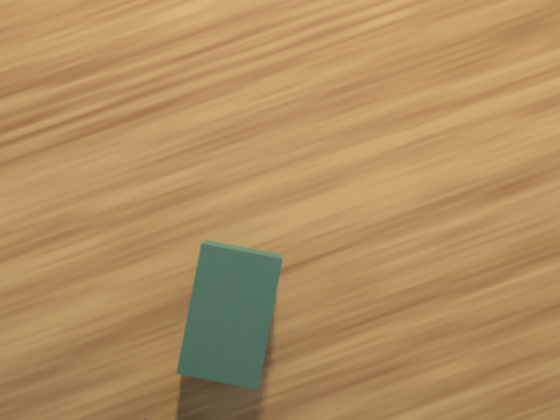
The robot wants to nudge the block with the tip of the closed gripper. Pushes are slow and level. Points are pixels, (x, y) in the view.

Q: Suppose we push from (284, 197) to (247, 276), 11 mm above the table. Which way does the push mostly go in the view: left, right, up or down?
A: down

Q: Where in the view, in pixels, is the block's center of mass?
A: (230, 310)

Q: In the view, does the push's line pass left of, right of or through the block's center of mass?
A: Through it

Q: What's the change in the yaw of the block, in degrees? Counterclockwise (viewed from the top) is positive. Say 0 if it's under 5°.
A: 0
